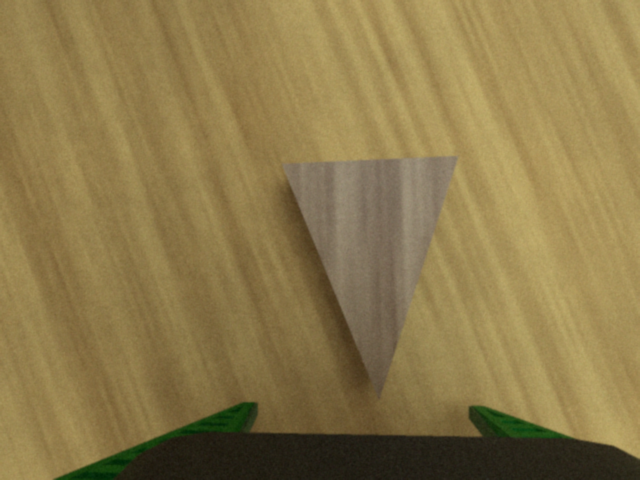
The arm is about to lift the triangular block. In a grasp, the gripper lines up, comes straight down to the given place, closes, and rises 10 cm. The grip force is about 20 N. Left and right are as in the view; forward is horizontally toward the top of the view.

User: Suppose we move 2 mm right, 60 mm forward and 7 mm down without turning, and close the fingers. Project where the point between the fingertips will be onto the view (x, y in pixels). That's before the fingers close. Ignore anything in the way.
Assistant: (364, 248)

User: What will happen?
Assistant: It's held firmly, and lifts cleanly.
